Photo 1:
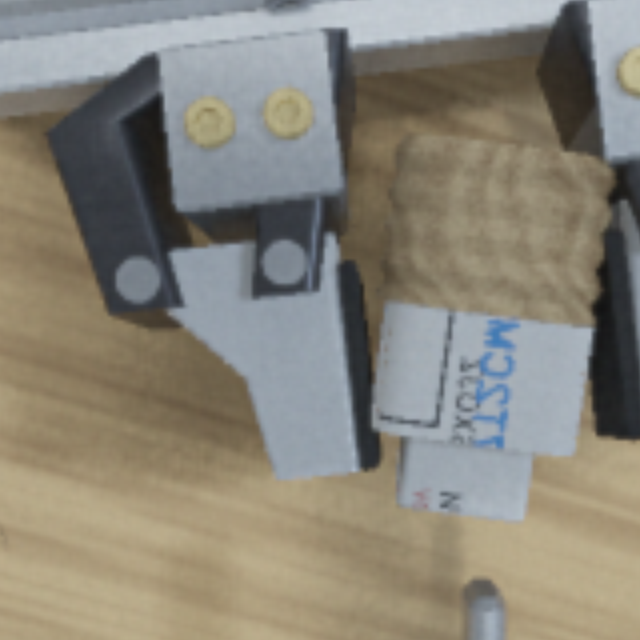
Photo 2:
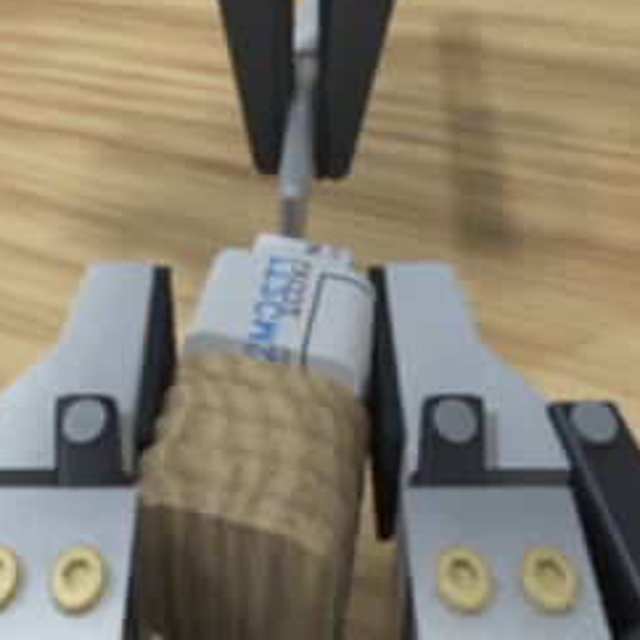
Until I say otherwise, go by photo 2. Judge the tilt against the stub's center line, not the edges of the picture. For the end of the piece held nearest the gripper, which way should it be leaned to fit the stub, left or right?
right

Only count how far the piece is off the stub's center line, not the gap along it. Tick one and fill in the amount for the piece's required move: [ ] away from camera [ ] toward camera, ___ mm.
Toward camera, 4.5 mm

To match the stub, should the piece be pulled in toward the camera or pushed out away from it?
Pulled in

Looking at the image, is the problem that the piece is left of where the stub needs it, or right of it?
It's right of it.
